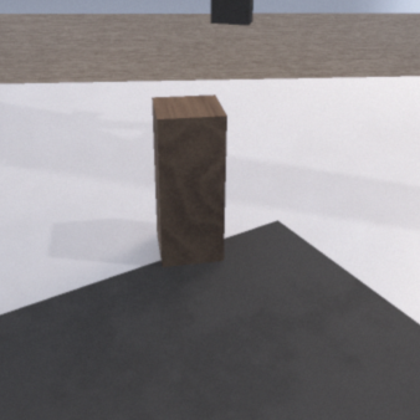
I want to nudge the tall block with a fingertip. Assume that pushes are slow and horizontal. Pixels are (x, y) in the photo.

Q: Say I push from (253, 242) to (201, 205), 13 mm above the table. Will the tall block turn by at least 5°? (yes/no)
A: yes

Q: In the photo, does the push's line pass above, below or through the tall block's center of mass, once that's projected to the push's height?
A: Above it

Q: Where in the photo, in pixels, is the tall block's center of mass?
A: (188, 181)
